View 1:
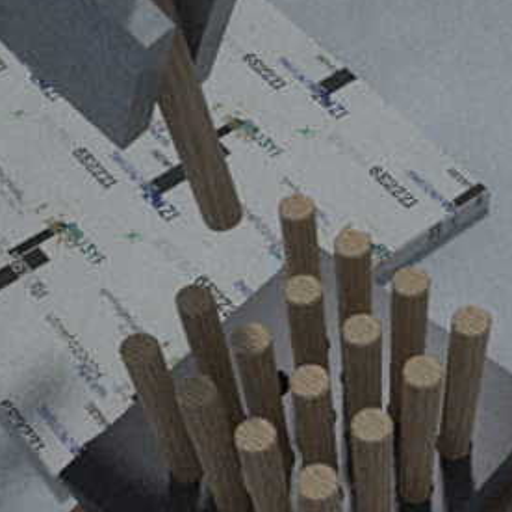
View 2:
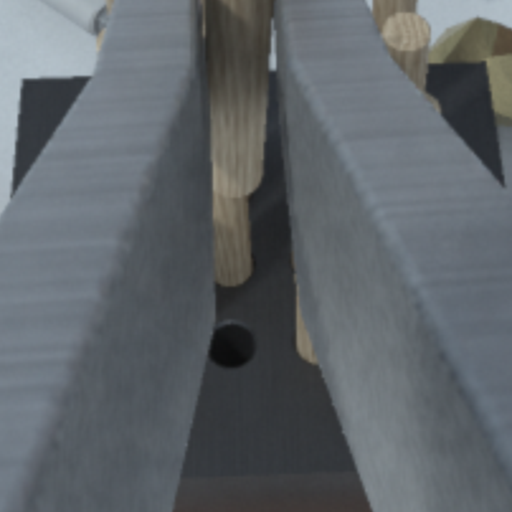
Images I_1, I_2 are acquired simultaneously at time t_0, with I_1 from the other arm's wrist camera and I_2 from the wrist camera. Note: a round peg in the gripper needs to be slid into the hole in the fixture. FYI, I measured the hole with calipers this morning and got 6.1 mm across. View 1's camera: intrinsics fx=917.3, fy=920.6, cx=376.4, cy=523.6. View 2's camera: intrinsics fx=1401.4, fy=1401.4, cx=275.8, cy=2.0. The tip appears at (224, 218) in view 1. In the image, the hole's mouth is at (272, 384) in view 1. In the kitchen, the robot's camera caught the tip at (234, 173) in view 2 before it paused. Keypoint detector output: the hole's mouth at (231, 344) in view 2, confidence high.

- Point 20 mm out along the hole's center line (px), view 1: (259, 318)
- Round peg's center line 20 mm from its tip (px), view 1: (181, 100)
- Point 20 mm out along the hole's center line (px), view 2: (224, 274)
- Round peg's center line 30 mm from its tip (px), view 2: (238, 28)
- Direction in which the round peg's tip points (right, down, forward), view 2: [-0.04, 0.52, 0.85]
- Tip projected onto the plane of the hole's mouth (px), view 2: (248, 349)
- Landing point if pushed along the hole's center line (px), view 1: (261, 389)

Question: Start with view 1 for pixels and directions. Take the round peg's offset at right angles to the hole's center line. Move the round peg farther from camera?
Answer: Yes

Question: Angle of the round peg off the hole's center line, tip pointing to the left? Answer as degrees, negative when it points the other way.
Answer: -6

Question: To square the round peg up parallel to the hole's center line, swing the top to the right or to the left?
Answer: Right

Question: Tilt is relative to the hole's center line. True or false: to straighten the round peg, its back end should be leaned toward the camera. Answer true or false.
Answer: true

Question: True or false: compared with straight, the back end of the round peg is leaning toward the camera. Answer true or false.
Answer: false

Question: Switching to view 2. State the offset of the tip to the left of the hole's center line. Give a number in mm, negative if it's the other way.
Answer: -2

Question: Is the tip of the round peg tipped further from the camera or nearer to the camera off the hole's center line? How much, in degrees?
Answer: Further, 6 degrees
